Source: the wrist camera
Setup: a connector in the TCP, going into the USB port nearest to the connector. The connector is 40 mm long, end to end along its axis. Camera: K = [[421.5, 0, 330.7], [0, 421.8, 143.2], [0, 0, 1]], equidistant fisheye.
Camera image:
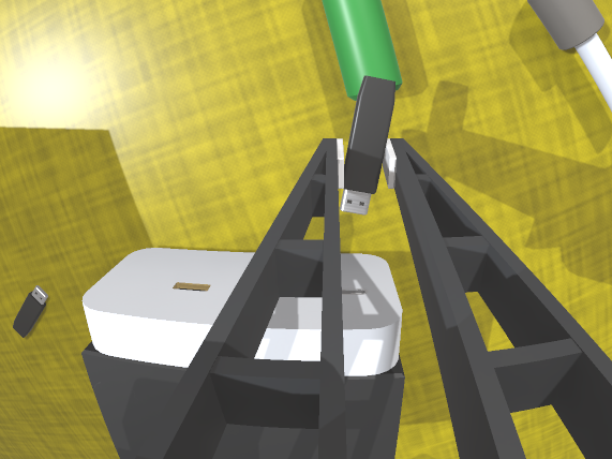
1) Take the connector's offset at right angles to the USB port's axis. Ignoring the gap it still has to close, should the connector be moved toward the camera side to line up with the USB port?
No
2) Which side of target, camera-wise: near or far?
Near.
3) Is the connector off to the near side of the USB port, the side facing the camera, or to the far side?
near
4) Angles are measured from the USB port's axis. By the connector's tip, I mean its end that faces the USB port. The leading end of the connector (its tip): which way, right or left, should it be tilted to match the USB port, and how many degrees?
Right, 11°
